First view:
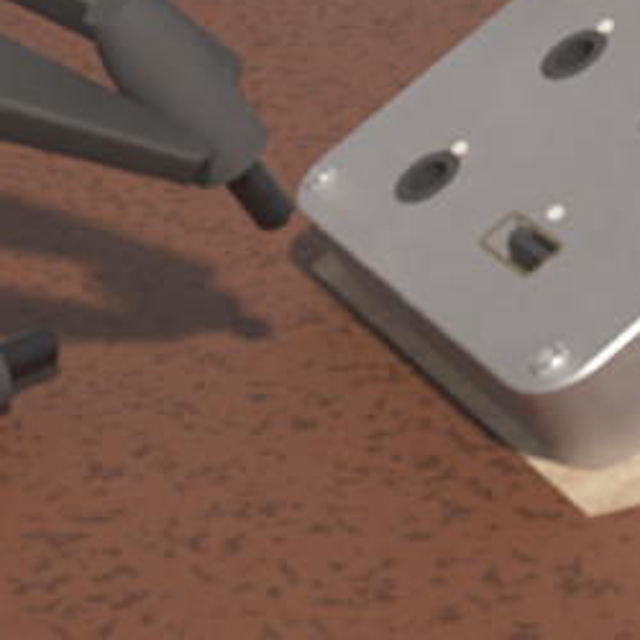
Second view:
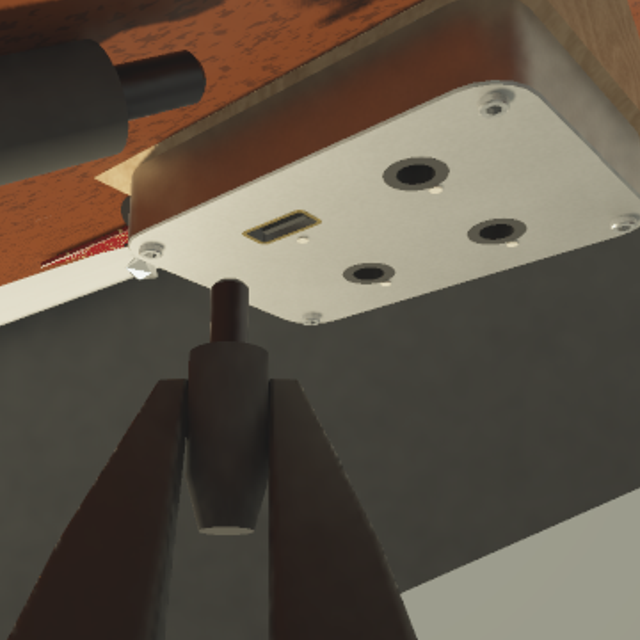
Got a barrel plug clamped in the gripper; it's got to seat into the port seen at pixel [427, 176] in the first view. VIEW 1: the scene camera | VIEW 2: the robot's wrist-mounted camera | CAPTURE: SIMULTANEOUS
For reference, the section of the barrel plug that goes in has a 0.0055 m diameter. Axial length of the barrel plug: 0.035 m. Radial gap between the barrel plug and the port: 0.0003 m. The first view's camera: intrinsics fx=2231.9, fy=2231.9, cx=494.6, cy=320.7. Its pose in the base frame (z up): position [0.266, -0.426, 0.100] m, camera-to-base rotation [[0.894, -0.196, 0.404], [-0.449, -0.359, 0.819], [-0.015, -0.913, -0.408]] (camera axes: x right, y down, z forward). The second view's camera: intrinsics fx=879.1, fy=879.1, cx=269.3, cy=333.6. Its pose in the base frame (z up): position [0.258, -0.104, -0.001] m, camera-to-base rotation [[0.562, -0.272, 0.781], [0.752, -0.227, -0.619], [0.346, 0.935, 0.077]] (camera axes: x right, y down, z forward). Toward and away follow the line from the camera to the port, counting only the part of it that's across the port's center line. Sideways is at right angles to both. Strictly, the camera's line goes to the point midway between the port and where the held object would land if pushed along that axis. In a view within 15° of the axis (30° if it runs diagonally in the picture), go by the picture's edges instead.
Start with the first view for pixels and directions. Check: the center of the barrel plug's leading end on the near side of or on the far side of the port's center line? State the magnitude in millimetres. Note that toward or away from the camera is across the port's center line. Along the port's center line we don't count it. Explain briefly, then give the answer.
The first view: leading end at (280, 219), port at (427, 176)
The second view: leading end at (230, 283), port at (415, 174)
Let g be the gap along the axis, d the offset away from the first view's camera, and s the offset to the right in the first view
s ≈ -18.7 mm
In the first view it looks 6.0 mm out along the axis: 0.87 g + 0.5 d + 0.02 s = 6.0
In the second view it looks -27.5 mm across the axis (right is positive): 0.92 d + 0.38 s = -27.5
Solving: g = 20.1 mm, d = -22.2 mm
=> near side, 22.2 mm

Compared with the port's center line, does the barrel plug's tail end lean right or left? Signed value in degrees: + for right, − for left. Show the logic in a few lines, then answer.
Leading end at (280, 219)
30 mm back along its center line: (138, 38)
If it were straight, that would be at (141, 37)
The difference has a component of 2.9 px left
At about 8.69 px/mm, that's 2.9 / 8.69 = 0.3 mm
Its tail end leans asin(0.3 / 30) = 1° that way, so its leading end points right
=> -1

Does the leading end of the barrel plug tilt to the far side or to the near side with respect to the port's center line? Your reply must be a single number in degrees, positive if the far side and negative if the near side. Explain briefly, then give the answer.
Leading end at (280, 219)
30 mm back along its center line: (138, 38)
If it were straight, that would be at (141, 37)
The difference has a component of 0.8 px to the far side
At about 3.45 px/mm, that's 0.8 / 3.45 = 0.2 mm
Its tail end leans asin(0.2 / 30) = 0° that way
=> 0
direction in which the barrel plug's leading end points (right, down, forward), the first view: [0.49, 0.67, 0.55]
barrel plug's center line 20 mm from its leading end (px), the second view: (228, 417)
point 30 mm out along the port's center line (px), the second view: (427, 356)
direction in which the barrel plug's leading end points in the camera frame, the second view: [0.00, -0.94, 0.35]
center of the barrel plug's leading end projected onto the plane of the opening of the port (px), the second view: (231, 162)
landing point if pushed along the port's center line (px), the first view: (363, 329)

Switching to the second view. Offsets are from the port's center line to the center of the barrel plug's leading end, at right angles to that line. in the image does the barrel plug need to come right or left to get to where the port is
right
